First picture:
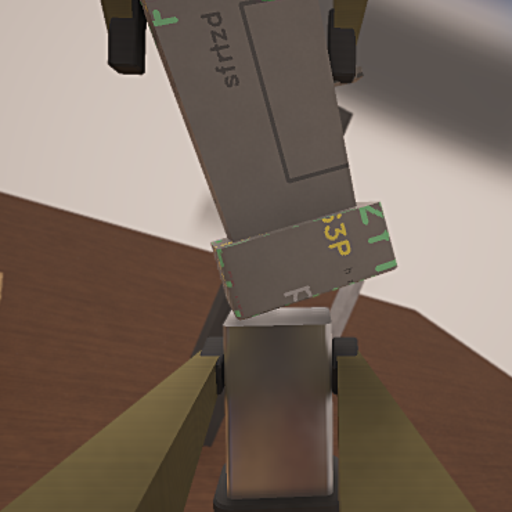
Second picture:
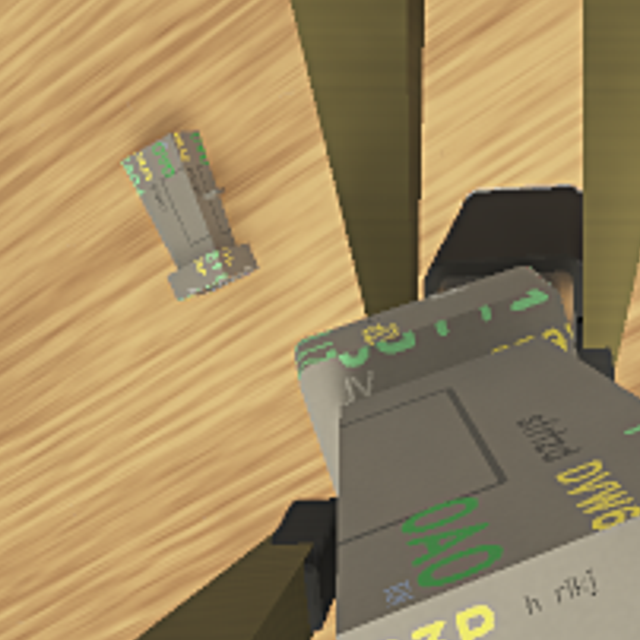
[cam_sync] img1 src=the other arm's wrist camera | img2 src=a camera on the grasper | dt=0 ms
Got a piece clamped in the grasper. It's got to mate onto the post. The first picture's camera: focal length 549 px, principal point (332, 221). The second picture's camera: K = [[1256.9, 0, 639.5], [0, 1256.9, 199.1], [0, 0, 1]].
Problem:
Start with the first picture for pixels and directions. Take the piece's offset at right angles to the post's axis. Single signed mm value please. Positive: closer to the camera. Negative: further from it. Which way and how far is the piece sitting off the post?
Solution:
2

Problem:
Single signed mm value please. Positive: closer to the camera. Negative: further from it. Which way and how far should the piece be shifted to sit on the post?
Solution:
-2

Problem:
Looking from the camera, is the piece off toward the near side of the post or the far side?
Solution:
Near side

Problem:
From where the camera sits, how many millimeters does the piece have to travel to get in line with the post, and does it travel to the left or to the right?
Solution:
6 mm, to the left

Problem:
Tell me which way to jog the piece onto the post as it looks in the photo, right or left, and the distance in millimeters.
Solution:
Left, 6 millimeters

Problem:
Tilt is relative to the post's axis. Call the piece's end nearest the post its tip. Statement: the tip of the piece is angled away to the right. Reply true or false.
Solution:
true

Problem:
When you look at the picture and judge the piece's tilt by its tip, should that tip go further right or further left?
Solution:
The tip should go further left.
